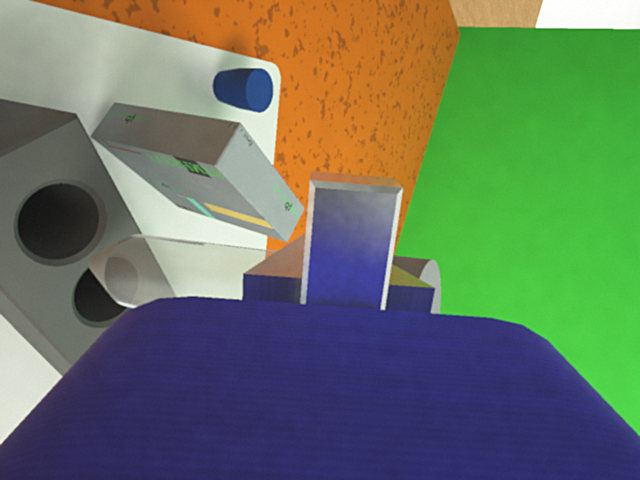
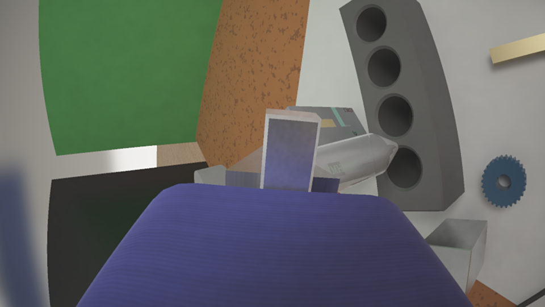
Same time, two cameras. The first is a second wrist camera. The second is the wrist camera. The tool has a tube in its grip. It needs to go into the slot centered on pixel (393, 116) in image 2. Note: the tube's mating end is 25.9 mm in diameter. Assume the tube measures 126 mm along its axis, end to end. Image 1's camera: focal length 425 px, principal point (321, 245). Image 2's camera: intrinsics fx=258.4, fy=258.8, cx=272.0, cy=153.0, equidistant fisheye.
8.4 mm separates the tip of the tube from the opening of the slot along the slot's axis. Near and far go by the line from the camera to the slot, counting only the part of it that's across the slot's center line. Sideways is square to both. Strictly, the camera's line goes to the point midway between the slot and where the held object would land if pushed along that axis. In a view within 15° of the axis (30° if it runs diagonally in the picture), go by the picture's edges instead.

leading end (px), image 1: (96, 262)
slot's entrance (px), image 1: (111, 291)
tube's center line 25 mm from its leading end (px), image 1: (141, 271)
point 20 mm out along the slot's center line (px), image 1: (141, 306)
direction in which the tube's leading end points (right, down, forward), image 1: [-0.88, -0.10, 0.46]
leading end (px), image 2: (394, 146)
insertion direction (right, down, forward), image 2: [0.83, -0.10, 0.55]
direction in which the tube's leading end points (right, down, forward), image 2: [0.87, -0.21, 0.44]
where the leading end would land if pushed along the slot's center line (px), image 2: (400, 145)
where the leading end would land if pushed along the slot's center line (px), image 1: (83, 256)

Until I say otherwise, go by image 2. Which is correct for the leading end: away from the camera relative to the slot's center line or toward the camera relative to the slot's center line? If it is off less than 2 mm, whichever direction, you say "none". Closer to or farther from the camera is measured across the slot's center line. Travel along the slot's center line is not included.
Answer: toward

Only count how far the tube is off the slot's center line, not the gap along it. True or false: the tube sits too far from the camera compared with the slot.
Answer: False

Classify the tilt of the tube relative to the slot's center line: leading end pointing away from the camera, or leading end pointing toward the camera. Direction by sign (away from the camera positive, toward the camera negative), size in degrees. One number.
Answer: -7

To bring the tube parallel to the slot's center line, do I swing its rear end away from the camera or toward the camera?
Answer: toward

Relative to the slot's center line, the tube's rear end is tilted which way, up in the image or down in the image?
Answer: down

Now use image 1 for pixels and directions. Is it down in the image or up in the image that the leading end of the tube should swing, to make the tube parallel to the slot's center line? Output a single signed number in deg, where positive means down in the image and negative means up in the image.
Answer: -9

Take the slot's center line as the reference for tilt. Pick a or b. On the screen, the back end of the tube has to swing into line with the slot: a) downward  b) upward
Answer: a
